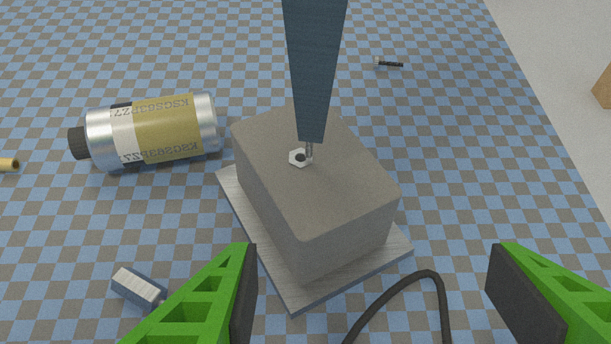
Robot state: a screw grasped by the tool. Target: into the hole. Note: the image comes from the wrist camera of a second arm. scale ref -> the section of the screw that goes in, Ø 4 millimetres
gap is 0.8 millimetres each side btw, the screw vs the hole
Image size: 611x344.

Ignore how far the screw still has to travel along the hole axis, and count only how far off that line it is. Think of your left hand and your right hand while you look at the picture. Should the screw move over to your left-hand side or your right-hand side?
It should move over to the left-hand side.
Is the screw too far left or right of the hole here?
right
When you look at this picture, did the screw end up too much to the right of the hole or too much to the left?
right
